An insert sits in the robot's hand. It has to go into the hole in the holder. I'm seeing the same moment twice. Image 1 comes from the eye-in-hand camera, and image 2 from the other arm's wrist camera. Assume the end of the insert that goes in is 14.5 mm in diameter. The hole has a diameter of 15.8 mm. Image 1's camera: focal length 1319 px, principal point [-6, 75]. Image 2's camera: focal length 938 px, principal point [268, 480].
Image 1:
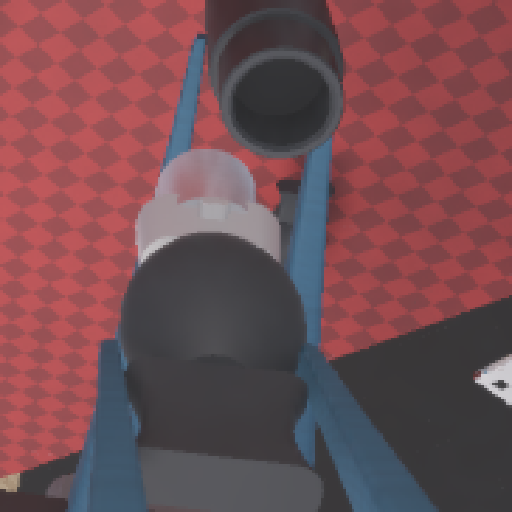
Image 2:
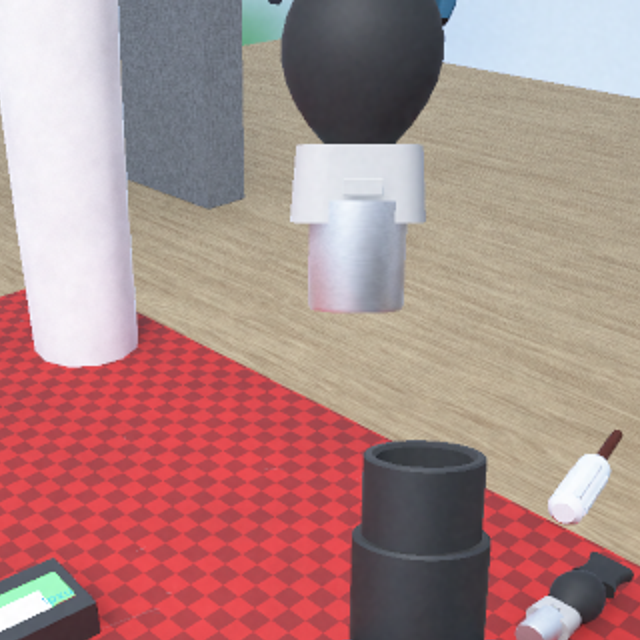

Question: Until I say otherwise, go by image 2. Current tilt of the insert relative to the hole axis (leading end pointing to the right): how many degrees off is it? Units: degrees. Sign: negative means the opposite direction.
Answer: 0
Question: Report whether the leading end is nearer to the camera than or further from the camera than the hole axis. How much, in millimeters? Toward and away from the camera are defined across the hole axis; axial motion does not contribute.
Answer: 6.3 mm nearer
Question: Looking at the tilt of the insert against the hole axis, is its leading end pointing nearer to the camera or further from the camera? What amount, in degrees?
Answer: 0 degrees
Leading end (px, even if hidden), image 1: [205, 189]
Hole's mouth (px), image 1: [282, 104]
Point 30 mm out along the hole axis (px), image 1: [297, 191]
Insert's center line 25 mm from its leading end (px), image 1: [209, 279]
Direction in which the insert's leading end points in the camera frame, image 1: [0.12, -0.39, 0.91]
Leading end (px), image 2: [355, 308]
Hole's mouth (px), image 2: [424, 454]
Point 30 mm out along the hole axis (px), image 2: [433, 266]
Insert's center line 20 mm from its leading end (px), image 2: [358, 170]
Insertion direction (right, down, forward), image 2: [0.00, 0.96, 0.27]
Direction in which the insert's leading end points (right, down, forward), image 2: [0.00, 0.96, 0.27]
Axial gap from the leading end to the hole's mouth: 24.0 mm
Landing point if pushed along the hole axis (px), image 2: [351, 461]
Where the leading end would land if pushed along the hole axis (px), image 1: [202, 121]
